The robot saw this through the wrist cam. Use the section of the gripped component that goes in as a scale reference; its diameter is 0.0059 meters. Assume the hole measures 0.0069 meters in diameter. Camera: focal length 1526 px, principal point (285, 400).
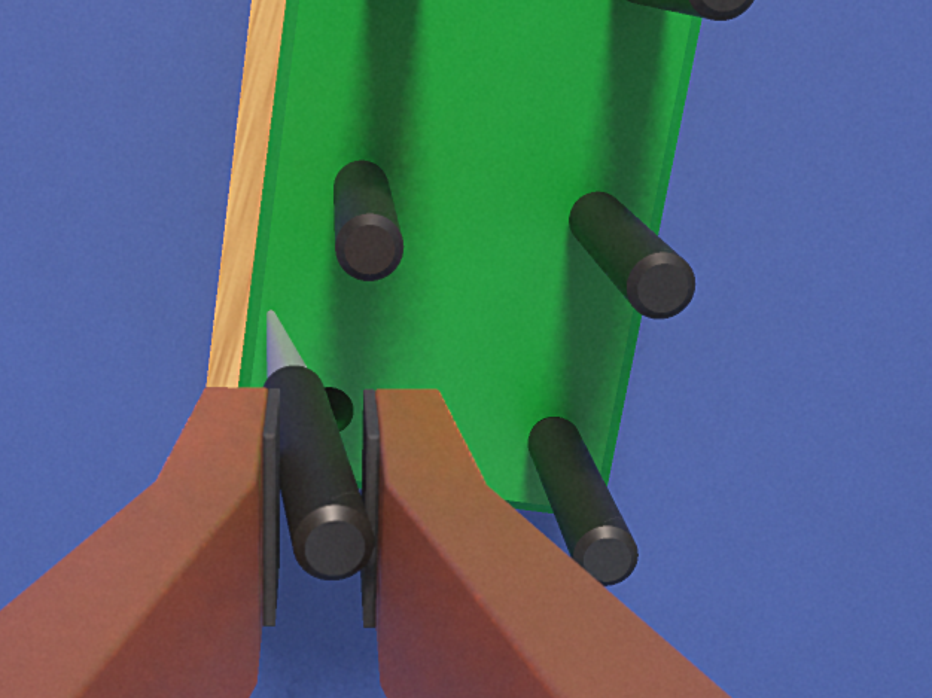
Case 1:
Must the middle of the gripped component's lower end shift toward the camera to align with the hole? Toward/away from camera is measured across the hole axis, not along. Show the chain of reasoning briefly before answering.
Tip at (271, 314), hole at (328, 410)
Gap along the axis ≈ 2.0 mm
Pushed straight in, it lands at (271, 311)
Its miss has a component of 96.0 px toward the camera
Scale that way ≈ 6.95 px/mm
Offset = 96.0 / 6.95 = 13.8 mm
Final answer: No
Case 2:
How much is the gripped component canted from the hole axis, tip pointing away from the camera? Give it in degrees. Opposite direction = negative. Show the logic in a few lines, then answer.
Tip at (271, 314)
50 mm back along its center line: (306, 443)
If it were straight, that would be at (254, 427)
The difference has a component of 14.4 px away from the camera
At about 9.05 px/mm, that's 14.4 / 9.05 = 1.6 mm
Its back end leans asin(1.6 / 50) = 2° that way, so its tip points toward the camera
Final answer: -2
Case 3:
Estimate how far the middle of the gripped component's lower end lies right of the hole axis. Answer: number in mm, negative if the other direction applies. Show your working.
Tip at (271, 314), hole at (328, 410)
Gap along the axis ≈ 2.0 mm
Pushed straight in, it lands at (271, 311)
Its miss has a component of 63.4 px left
Scale that way ≈ 7.22 px/mm
Offset = 63.4 / 7.22 = 8.8 mm
Final answer: -8.8
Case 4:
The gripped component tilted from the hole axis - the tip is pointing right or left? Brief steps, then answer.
Tip at (271, 314)
50 mm back along its center line: (306, 443)
If it were straight, that would be at (254, 427)
The difference has a component of 52.9 px right
At about 9.53 px/mm, that's 52.9 / 9.53 = 5.6 mm
Its back end leans asin(5.6 / 50) = 6° that way, so its tip points left
Final answer: Left
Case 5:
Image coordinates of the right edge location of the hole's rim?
(353, 412)
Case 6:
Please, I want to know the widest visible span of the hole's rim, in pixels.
50
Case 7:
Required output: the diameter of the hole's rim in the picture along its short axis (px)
47
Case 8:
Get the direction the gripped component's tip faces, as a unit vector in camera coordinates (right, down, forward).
[-0.08, -0.33, 0.94]
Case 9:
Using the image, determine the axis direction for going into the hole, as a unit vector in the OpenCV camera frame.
[0.03, -0.29, 0.96]
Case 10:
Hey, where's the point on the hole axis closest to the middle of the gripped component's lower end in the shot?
(328, 415)
